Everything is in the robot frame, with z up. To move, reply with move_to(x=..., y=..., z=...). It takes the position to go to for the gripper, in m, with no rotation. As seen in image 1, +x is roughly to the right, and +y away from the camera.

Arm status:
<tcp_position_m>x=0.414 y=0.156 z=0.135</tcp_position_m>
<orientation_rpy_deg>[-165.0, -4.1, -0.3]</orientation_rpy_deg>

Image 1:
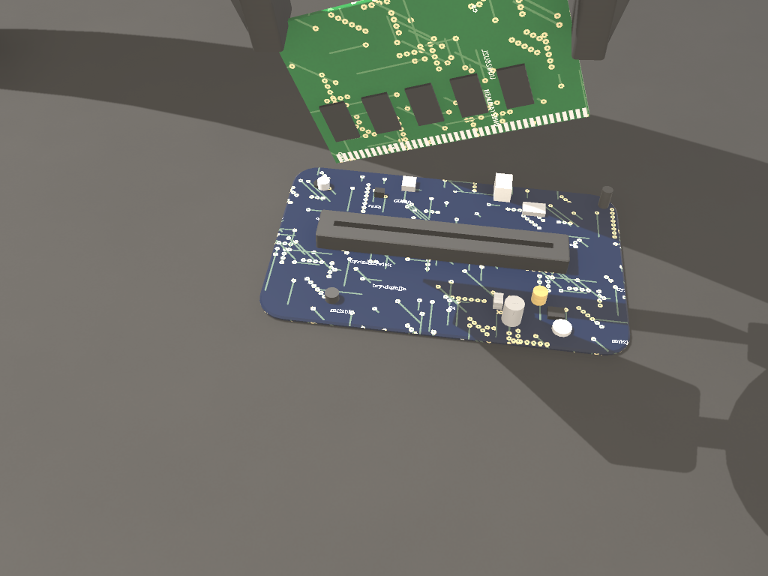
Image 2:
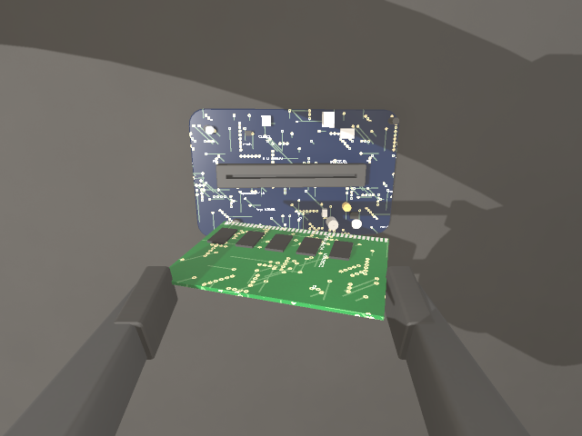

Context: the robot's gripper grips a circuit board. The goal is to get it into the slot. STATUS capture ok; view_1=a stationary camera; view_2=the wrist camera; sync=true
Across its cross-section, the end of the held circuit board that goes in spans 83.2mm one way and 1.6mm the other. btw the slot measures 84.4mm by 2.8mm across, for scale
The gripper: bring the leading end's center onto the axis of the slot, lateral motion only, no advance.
move_to(x=0.413, y=0.173, z=0.135)
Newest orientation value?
[-165.0, -4.1, -0.3]
